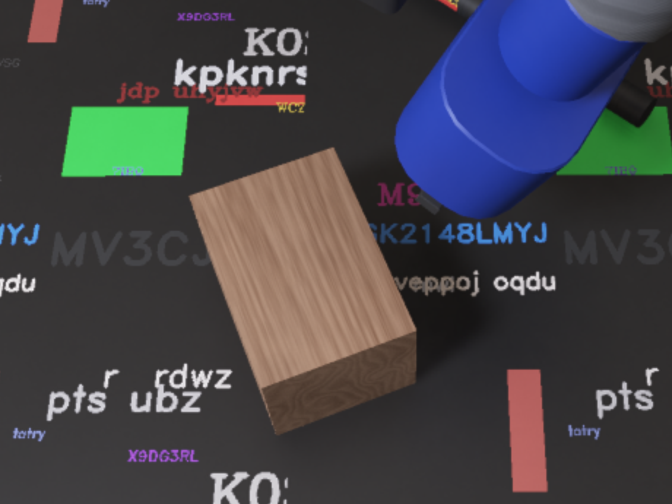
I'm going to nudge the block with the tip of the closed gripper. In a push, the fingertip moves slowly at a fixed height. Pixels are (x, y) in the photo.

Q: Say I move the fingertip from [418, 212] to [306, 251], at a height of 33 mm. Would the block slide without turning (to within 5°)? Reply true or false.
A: false
